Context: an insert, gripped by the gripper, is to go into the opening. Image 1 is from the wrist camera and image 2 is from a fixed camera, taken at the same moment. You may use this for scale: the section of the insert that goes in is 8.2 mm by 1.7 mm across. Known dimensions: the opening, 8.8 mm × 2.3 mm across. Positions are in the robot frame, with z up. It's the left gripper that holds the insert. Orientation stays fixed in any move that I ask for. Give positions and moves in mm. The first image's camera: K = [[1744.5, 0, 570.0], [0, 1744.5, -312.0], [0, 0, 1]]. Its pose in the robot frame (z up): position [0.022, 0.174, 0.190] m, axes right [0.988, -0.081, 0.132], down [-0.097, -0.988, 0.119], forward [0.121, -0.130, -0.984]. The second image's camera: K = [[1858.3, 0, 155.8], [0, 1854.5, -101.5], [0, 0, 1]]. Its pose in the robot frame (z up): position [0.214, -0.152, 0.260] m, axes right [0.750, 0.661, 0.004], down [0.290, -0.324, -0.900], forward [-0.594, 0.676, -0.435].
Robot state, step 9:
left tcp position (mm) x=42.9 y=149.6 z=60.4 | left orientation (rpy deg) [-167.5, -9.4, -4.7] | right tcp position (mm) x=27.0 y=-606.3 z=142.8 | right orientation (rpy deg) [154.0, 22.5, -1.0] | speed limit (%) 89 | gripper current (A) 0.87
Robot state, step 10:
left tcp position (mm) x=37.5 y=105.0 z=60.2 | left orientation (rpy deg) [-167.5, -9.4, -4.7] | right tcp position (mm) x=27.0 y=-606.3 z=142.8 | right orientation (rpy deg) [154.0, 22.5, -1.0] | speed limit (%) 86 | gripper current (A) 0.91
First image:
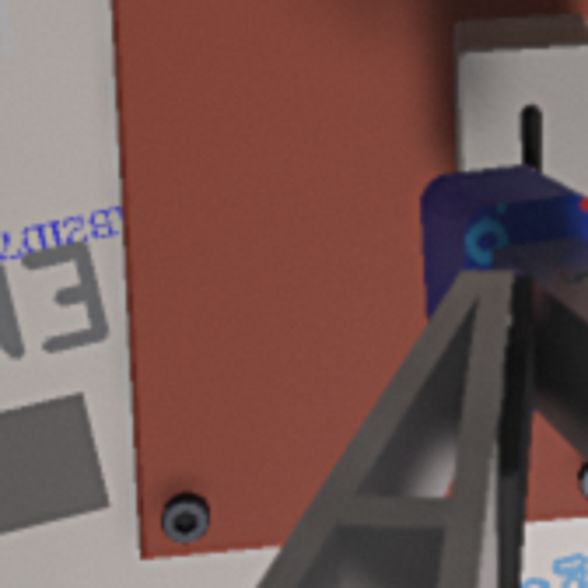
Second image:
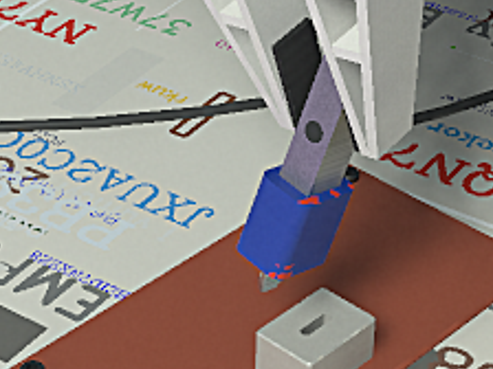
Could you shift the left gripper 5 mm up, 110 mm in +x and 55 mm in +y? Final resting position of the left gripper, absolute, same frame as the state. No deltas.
x=147.5 y=160.0 z=65.2
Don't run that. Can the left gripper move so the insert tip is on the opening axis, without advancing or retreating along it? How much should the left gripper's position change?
x=8.2 y=6.3 z=0.0
